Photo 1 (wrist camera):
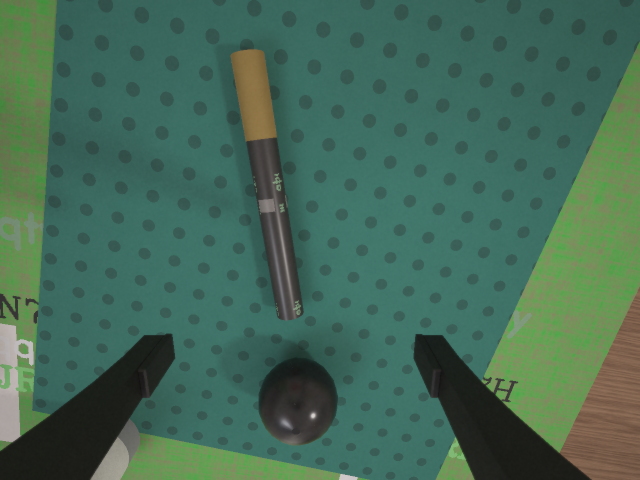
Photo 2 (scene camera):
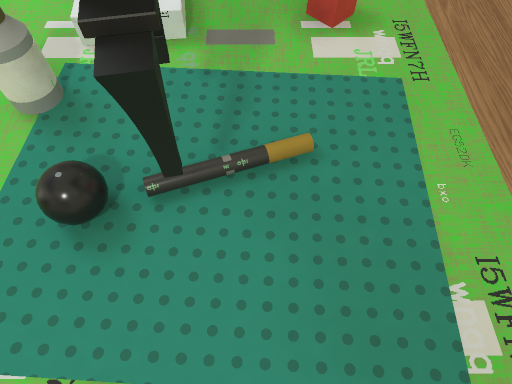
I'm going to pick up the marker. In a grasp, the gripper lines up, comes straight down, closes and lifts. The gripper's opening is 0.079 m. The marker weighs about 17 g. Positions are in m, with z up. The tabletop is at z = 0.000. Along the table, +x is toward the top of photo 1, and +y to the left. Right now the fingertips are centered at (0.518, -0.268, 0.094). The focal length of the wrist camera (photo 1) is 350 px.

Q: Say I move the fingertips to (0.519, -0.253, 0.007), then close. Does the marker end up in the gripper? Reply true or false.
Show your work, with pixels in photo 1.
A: Open fingertips: (207, 257) and (346, 258)
Their height above the table: 0.007 m
Way in: clear.
The fingers overlap it by 0.009 m from their tips.
Width at the pads: 0.016 m
Once gripped, the pads press on it about 5° from head-on.
Weight: about 17 g
Center of mass: (271, 196), 0.036 m horizontally from the middle of where it's gripped
The pads can hold that.
Answer: true

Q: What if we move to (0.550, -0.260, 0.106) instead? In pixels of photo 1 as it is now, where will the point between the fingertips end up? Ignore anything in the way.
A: (258, 264)

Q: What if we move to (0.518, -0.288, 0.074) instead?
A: (349, 315)
